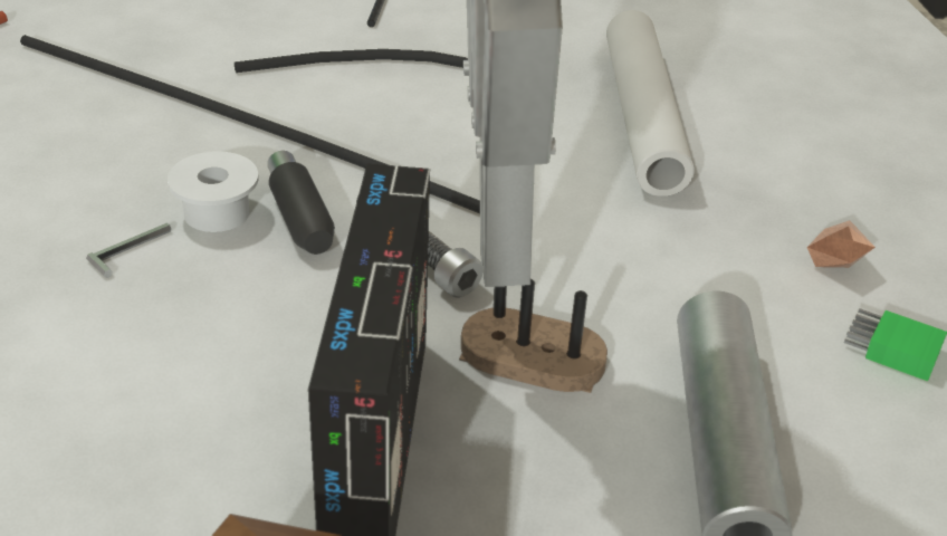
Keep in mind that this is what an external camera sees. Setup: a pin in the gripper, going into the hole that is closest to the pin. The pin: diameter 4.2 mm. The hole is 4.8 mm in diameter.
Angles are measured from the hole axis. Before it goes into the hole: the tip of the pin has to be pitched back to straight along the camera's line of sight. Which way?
Toward the lens
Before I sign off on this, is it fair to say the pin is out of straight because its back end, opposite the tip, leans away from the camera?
No
